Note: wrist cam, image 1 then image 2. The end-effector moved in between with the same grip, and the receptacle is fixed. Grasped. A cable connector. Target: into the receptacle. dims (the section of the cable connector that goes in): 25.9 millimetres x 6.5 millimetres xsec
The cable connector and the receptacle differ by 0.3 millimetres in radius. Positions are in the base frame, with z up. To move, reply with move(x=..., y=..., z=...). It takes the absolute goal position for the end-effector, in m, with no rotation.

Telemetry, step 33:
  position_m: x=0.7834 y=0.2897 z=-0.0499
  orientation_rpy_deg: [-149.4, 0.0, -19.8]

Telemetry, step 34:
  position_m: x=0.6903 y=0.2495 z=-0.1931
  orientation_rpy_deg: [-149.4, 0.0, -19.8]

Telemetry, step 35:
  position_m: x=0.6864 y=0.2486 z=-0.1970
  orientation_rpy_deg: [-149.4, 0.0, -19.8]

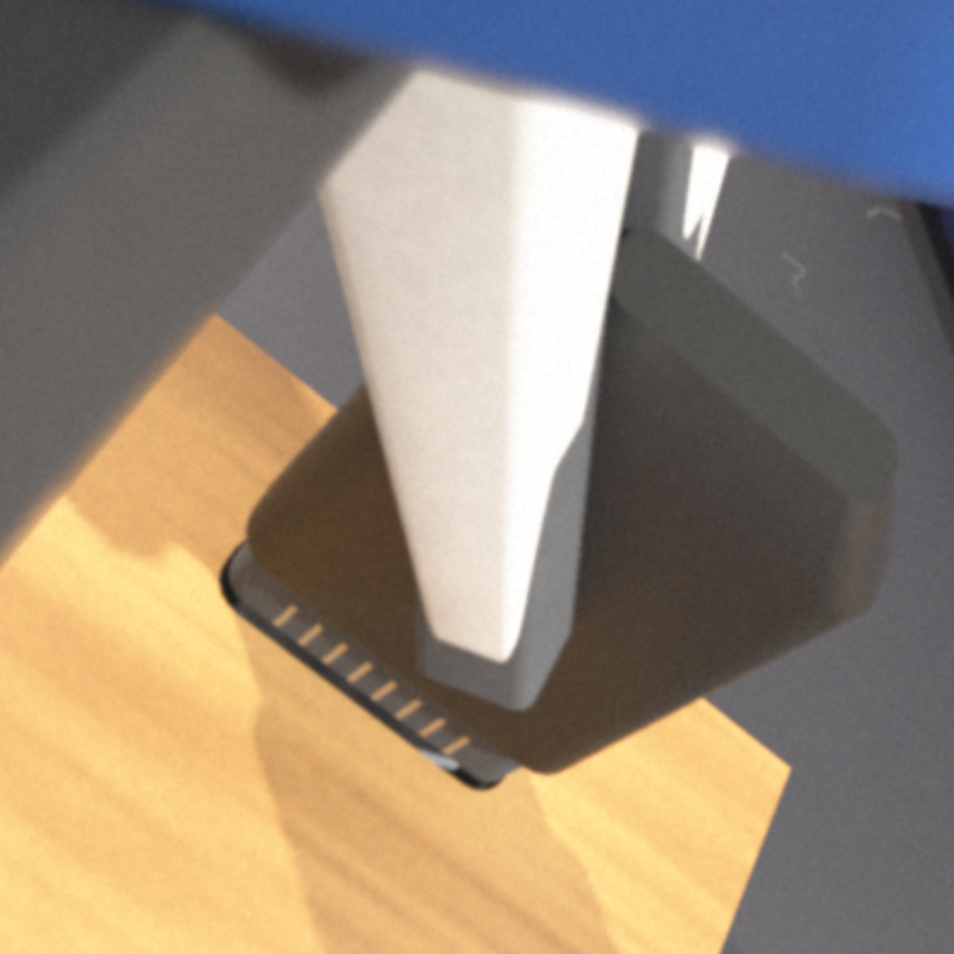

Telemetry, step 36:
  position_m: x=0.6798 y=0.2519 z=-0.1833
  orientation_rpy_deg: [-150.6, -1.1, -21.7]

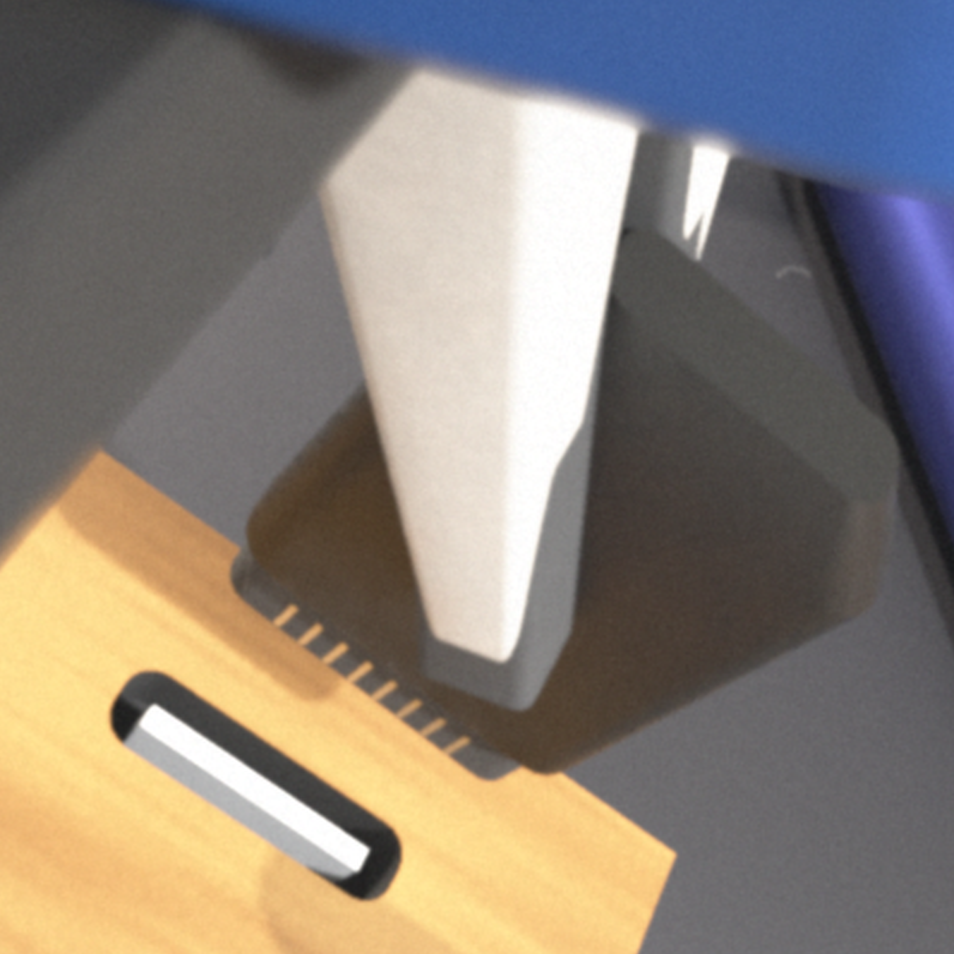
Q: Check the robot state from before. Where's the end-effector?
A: x=0.6798 y=0.2519 z=-0.1833
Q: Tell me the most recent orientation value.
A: [-150.6, -1.1, -21.7]
